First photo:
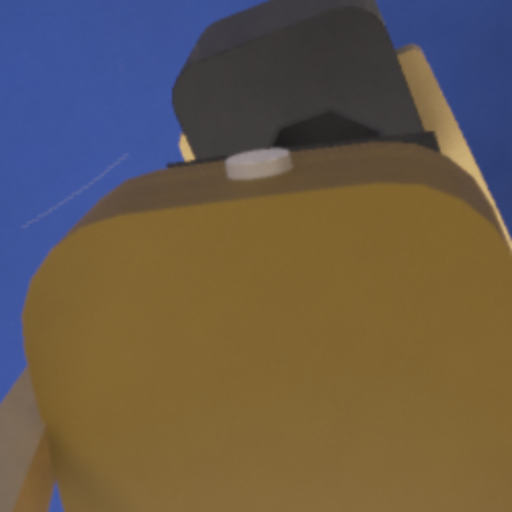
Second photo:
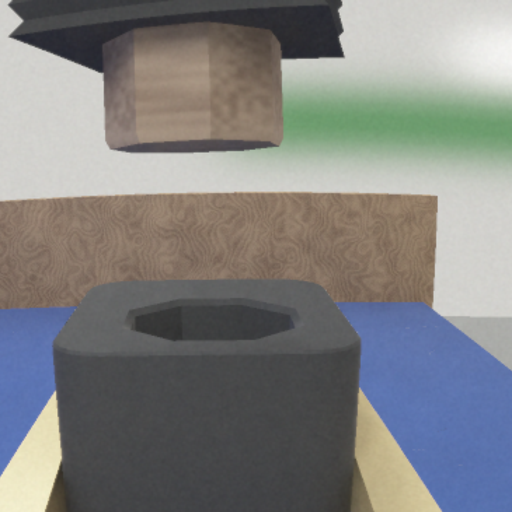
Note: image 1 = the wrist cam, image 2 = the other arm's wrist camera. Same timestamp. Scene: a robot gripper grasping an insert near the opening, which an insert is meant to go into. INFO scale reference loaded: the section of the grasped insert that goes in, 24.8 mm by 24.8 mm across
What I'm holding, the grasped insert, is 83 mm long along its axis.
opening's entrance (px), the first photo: [328, 178]
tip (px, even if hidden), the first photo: [318, 227]
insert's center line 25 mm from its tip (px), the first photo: [311, 268]
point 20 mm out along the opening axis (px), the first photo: [329, 211]
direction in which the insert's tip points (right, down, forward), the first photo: [0.09, -0.41, 0.91]
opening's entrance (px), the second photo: [212, 317]
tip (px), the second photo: [196, 146]
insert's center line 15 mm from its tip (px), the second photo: [193, 49]
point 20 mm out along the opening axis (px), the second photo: [211, 188]
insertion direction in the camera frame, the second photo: [0.01, 0.94, 0.35]
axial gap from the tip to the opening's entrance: 26.3 mm
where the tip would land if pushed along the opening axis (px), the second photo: [198, 317]
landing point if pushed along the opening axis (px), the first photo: [317, 182]
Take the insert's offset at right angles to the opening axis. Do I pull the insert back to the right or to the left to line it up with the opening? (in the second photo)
right
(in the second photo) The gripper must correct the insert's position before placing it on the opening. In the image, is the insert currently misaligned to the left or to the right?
To the left
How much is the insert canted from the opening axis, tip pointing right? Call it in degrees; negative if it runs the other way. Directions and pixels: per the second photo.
0.9
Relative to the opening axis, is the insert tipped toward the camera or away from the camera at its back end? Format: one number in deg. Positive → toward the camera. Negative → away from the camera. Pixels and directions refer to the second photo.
-5.5
